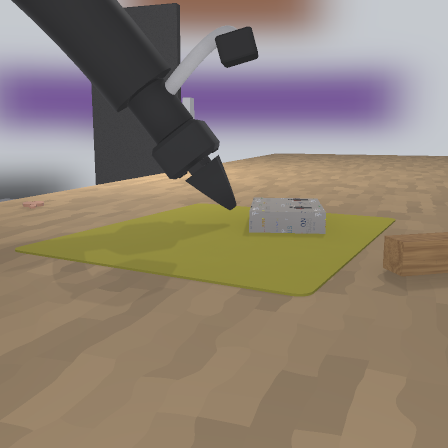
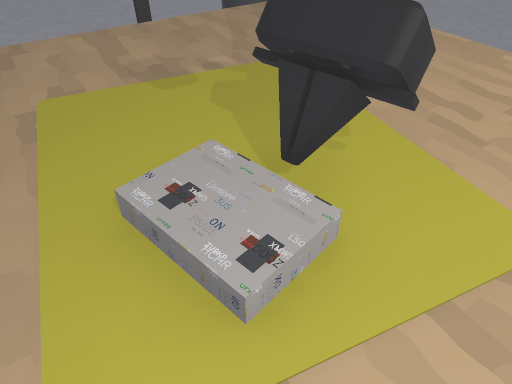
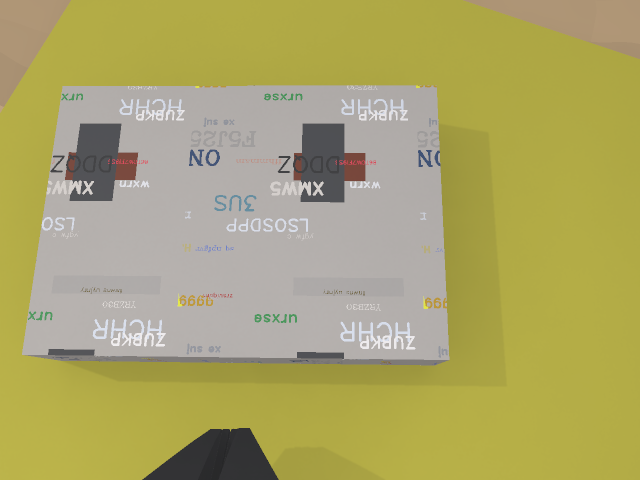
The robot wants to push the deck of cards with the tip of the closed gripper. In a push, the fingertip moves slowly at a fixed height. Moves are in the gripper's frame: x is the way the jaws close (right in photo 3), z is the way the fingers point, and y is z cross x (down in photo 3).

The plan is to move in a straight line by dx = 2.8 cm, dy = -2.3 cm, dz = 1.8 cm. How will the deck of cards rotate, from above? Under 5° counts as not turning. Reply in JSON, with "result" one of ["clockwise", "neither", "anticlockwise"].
{"result": "anticlockwise"}
